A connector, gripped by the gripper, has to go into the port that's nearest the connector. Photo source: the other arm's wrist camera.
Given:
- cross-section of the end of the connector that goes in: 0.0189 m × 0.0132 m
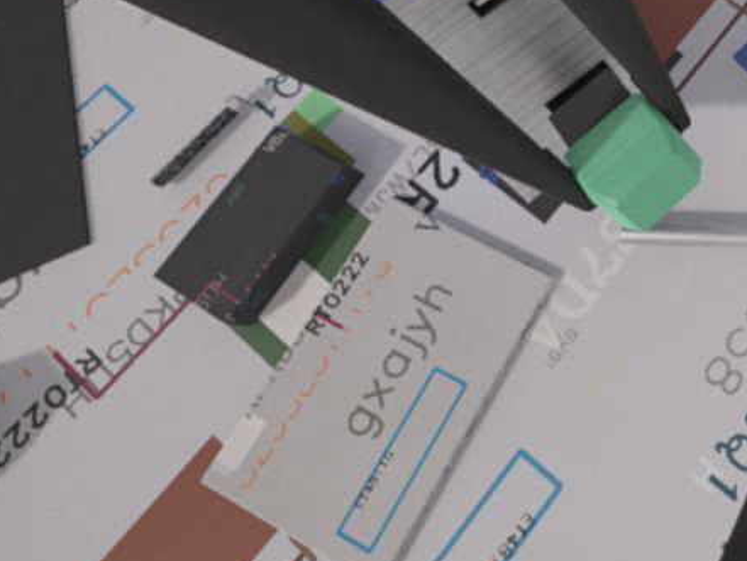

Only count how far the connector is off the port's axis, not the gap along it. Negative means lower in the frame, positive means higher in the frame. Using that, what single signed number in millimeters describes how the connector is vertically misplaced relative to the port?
+2.2 mm
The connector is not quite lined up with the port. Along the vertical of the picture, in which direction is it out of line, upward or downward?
Upward
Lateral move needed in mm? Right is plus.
1.3 mm
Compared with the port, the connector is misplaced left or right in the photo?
Left
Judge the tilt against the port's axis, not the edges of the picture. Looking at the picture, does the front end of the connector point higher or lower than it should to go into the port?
higher
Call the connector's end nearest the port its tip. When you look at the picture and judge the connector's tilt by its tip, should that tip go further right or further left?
The tip should go further right.
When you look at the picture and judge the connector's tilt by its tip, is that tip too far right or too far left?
The tip is too far left.
